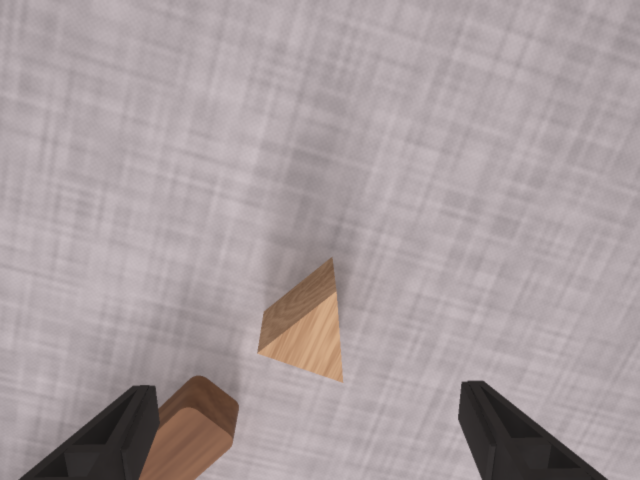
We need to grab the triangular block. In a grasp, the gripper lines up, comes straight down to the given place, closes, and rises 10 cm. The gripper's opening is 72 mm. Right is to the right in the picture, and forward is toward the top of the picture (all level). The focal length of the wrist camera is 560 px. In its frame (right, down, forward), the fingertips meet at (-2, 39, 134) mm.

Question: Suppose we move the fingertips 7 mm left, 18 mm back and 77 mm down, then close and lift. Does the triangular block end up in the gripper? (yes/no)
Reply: yes
